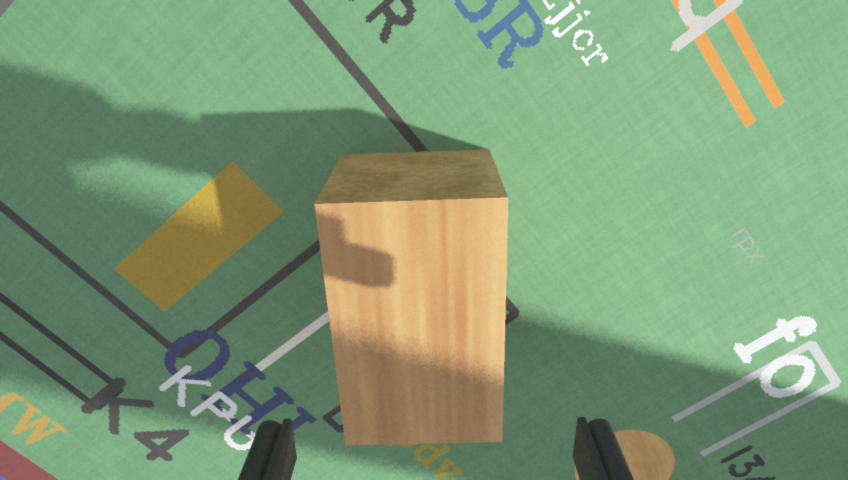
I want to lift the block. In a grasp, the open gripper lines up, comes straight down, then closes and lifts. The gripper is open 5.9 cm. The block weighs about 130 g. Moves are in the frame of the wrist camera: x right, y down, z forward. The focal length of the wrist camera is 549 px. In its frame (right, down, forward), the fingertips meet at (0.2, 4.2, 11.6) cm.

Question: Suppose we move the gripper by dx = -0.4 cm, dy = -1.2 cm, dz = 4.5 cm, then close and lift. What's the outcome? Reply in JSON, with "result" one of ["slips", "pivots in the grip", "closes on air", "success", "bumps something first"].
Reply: {"result": "closes on air"}

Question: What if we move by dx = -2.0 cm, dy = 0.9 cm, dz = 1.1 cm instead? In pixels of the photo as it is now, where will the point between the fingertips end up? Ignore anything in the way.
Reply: (347, 461)

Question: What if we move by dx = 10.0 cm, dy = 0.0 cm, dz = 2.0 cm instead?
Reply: (837, 408)

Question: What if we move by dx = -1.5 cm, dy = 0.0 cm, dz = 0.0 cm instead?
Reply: (360, 436)

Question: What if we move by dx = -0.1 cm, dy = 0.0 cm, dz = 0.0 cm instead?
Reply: (431, 438)

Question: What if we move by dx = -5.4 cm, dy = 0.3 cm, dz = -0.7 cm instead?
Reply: (160, 461)

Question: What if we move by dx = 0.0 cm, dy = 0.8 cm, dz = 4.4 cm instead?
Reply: (431, 409)

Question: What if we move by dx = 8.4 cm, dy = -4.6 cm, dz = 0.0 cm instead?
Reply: (830, 219)
